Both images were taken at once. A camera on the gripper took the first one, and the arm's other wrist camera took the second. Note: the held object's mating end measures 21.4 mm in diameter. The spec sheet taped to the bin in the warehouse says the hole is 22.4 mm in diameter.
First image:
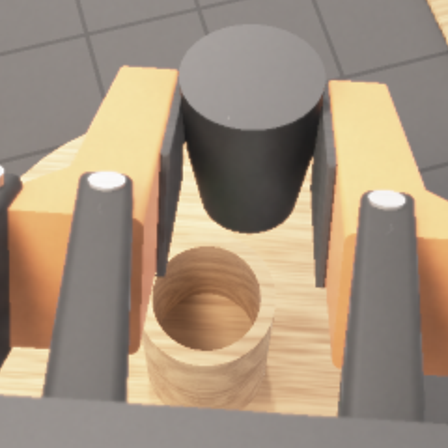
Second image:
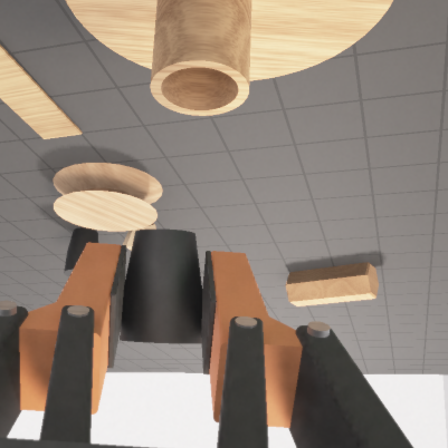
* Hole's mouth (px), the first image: (206, 297)
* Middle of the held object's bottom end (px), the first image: (248, 195)
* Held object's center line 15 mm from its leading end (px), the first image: (250, 138)
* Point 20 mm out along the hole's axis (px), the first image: (206, 262)
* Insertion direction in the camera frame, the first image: [-0.03, 0.47, 0.88]
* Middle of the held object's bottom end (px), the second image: (165, 232)
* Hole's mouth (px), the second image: (199, 89)
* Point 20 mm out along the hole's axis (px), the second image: (196, 152)
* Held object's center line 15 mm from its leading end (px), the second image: (163, 287)
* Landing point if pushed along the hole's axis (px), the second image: (174, 96)
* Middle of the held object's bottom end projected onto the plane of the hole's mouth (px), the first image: (242, 280)

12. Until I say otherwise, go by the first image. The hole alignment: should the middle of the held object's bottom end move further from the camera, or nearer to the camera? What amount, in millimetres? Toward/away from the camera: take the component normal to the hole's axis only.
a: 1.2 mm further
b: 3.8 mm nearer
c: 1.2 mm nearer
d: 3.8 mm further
b

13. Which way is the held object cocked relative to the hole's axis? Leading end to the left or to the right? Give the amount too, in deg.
1° right

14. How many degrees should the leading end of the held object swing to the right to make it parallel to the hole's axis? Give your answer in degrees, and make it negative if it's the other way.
-1

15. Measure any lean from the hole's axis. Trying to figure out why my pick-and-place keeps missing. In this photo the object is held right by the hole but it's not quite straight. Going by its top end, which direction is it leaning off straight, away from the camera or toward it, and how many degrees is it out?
Away from the camera, 14°

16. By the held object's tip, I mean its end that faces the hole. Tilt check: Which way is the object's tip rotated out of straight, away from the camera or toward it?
The tip is rotated 14° toward the camera.

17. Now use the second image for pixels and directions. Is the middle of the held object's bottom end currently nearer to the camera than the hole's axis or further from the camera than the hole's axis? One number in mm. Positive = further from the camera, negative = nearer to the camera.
3.9

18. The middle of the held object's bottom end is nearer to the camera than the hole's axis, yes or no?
No
